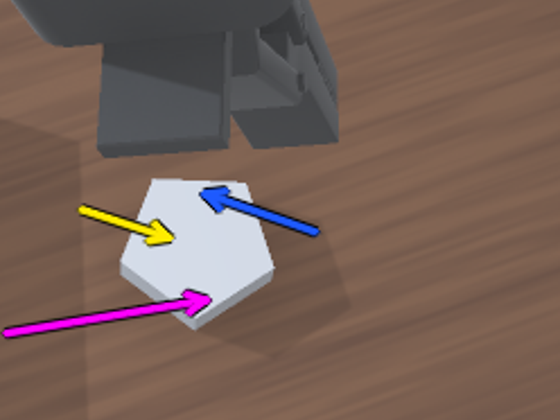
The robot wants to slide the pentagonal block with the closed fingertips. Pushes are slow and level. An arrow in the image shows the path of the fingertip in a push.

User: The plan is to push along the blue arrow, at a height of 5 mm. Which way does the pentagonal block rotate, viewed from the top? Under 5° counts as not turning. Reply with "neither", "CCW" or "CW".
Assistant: CCW
